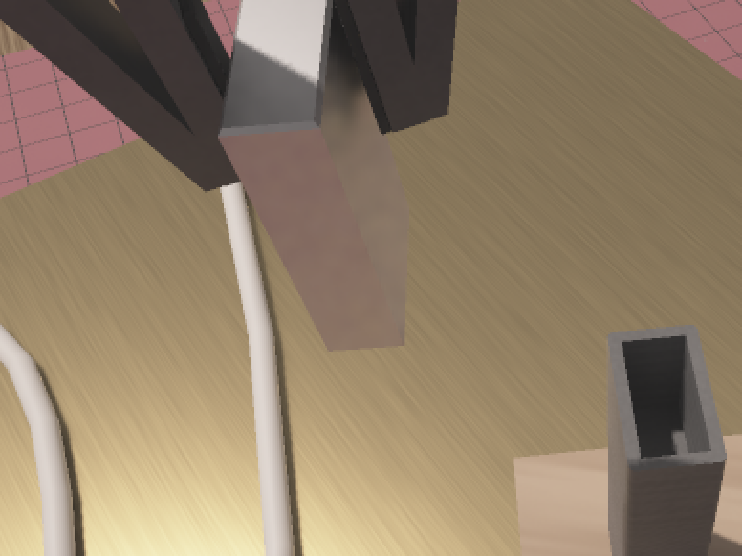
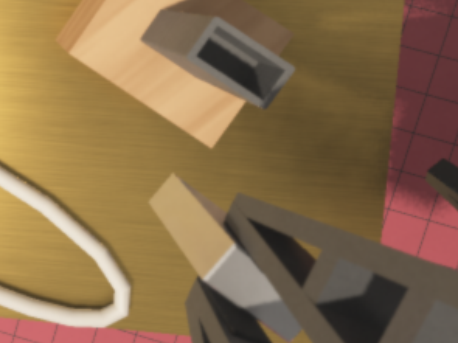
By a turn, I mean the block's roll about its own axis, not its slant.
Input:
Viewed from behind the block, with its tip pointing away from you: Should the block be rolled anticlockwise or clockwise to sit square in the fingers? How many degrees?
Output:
16.6° anticlockwise
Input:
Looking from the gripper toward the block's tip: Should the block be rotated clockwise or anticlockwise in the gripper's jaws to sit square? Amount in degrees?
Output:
16.6° anticlockwise
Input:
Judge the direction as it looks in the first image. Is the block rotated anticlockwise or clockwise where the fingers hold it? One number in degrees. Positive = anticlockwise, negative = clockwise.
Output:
-16.6
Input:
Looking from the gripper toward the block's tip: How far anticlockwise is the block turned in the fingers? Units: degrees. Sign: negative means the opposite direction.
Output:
-16.6
